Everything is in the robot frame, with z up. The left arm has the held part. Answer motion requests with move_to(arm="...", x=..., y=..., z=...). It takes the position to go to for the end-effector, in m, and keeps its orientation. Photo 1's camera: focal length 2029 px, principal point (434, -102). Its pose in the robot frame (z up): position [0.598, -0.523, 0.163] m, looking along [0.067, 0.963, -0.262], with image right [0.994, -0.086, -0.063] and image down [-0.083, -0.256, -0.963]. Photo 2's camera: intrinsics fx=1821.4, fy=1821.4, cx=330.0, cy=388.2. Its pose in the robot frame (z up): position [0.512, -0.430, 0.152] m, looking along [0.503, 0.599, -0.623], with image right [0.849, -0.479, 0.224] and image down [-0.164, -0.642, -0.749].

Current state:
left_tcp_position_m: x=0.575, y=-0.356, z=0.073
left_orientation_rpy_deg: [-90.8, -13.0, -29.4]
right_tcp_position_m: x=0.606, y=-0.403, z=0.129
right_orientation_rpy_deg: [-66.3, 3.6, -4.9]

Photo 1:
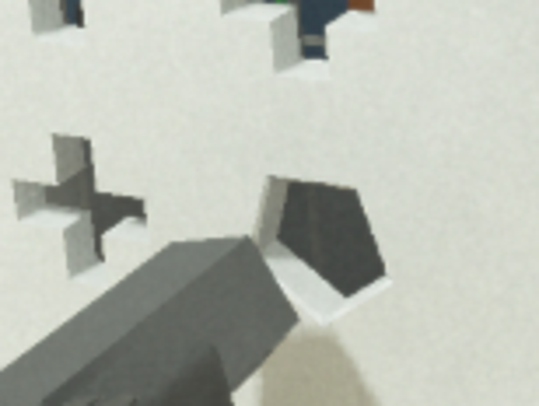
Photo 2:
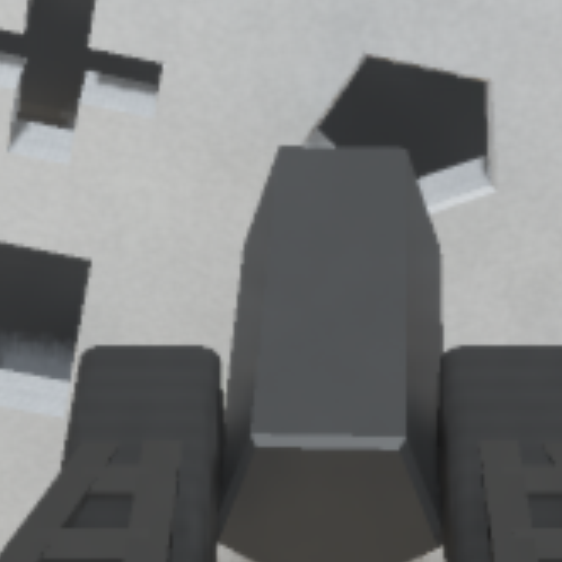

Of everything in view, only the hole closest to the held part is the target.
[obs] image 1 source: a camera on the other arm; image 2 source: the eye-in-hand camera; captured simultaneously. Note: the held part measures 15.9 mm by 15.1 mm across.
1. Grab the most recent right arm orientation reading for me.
[-66.3, 3.6, -4.9]
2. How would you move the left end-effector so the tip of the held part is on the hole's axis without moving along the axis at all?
move_to(arm="left", x=0.579, y=-0.358, z=0.075)
